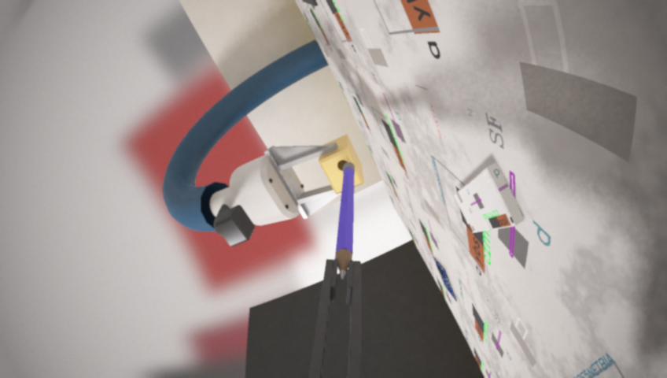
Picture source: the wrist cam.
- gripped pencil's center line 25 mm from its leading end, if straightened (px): (349, 178)
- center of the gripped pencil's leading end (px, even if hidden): (349, 167)
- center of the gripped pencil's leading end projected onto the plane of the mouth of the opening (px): (349, 163)
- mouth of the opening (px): (343, 165)
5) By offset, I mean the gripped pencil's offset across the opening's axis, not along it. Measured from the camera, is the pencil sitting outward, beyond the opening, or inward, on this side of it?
Inward
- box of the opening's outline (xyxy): [337, 160, 348, 171]
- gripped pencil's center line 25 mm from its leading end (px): (348, 178)
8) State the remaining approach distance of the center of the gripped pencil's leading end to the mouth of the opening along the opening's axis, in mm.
Can't tell exactly at this size: probably 4 to 29 mm. A closer look would help.
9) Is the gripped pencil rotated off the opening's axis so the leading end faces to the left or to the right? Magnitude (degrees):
1.6° right
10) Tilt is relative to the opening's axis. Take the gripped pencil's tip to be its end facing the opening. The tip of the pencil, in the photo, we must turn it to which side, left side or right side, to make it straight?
left
